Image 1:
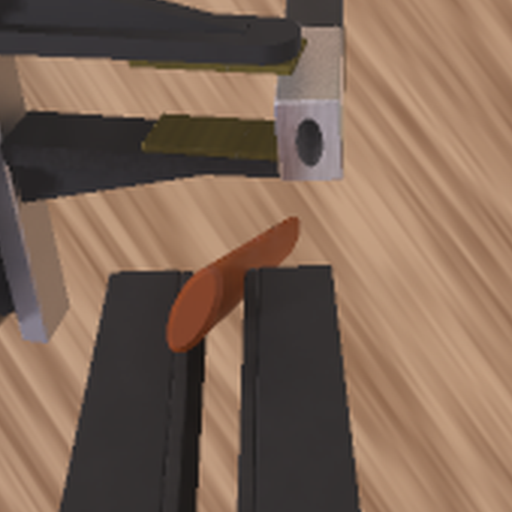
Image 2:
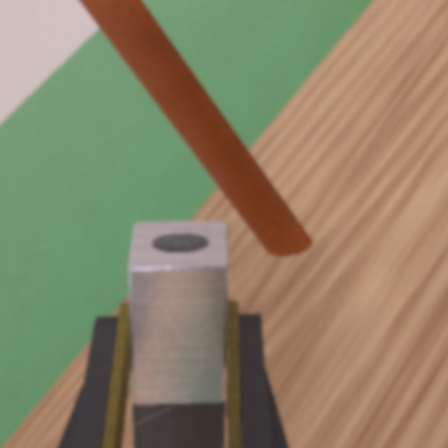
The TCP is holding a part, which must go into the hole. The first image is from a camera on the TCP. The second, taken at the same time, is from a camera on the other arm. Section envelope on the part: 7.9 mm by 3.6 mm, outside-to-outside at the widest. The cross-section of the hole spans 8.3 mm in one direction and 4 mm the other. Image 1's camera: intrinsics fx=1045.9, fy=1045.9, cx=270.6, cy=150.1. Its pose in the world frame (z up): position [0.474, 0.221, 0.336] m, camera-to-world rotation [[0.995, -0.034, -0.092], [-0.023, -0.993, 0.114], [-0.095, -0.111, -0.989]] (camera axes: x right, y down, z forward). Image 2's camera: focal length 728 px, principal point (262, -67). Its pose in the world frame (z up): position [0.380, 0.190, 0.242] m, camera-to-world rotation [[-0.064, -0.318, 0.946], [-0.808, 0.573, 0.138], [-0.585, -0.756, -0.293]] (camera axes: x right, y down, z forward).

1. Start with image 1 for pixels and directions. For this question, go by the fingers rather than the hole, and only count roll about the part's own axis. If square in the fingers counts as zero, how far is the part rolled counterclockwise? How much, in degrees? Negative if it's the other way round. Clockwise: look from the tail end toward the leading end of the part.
-28.5
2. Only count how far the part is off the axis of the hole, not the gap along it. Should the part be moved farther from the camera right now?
No
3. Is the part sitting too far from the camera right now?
Yes
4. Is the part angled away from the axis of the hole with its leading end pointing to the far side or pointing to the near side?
far side
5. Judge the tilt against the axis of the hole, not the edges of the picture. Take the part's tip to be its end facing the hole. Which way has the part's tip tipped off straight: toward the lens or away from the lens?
Away from the lens, by 31.6°.
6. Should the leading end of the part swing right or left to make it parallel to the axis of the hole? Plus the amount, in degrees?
left, 5.1°
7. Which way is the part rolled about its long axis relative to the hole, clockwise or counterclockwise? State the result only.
clockwise
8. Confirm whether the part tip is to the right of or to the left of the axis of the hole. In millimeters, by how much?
left, 2.6 mm
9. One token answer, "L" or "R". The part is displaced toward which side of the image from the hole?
L
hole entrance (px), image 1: (309, 142)
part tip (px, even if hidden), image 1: (285, 239)
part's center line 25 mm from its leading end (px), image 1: (265, 255)
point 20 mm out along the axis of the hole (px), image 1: (305, 222)
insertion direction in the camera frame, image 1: [0.06, -0.52, 0.85]
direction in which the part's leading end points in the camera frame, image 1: [0.12, 0.00, 0.99]
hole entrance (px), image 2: (180, 242)
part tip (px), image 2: (290, 247)
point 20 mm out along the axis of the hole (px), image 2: (180, 122)
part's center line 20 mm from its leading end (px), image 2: (215, 145)
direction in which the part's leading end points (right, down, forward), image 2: [0.50, 0.80, 0.33]
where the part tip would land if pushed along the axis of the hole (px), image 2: (289, 264)
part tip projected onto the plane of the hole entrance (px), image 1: (286, 228)
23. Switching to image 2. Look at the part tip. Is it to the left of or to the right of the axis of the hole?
right
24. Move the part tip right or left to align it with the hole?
left
